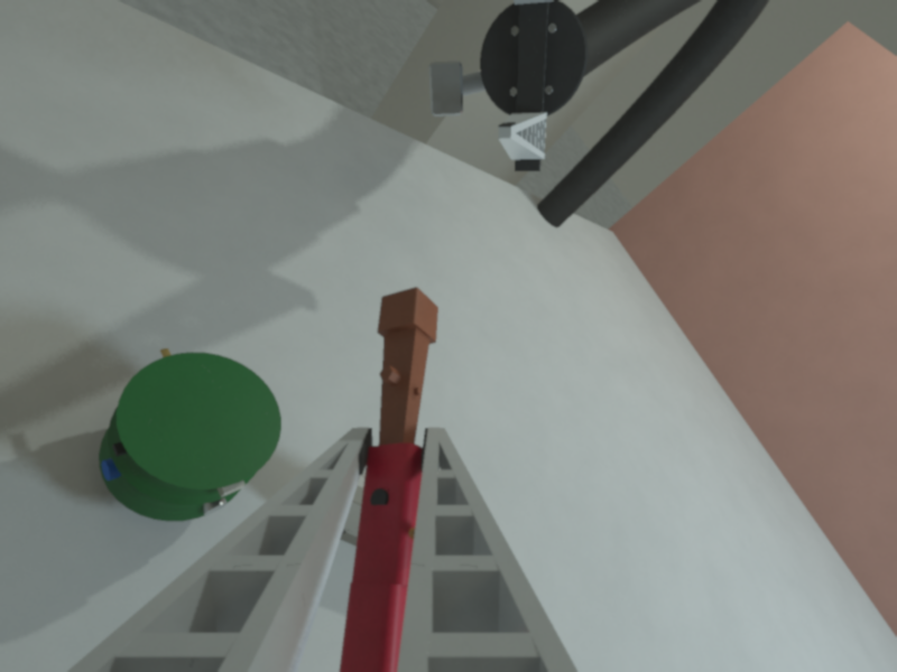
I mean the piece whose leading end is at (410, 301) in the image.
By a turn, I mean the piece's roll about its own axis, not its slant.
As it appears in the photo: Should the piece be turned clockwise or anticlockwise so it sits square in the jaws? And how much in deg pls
clockwise, 28.7°

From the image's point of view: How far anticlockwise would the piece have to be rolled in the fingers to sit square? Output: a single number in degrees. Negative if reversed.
-28.7

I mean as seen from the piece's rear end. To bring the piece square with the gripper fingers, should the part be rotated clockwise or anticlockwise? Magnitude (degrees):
clockwise, 28.7°

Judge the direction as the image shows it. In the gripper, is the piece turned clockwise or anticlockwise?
anticlockwise
